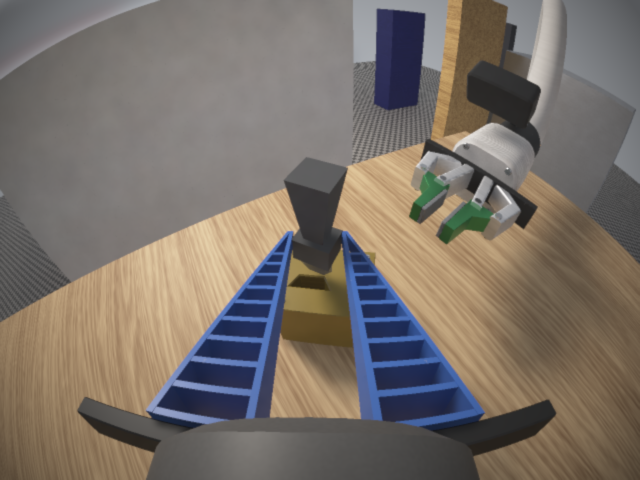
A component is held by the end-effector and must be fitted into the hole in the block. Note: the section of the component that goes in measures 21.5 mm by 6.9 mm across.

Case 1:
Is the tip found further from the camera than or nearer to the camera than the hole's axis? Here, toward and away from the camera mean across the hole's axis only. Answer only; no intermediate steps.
further
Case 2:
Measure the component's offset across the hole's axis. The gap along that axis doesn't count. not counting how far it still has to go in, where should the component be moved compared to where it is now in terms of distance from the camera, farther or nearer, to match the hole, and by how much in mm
nearer, 5.4 mm
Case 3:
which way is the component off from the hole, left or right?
right
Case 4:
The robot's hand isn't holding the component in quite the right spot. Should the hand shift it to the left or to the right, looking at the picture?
It should shift it to the left.
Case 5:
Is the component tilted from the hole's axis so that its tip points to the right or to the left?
left
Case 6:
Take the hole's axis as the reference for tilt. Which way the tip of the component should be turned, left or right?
It should be turned to the right.
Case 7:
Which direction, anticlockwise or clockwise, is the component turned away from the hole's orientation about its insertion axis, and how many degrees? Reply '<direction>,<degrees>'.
clockwise,17.2
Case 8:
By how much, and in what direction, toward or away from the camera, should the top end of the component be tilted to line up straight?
1.8° away from the camera
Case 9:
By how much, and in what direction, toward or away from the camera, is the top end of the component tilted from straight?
1.8° toward the camera
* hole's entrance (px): (310, 281)
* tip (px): (317, 270)
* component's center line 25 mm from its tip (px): (317, 243)
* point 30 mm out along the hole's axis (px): (306, 249)
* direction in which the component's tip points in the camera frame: [0.00, 0.67, 0.75]
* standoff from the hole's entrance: 3.7 mm
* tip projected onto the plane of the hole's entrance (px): (317, 273)
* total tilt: 3.0 deg
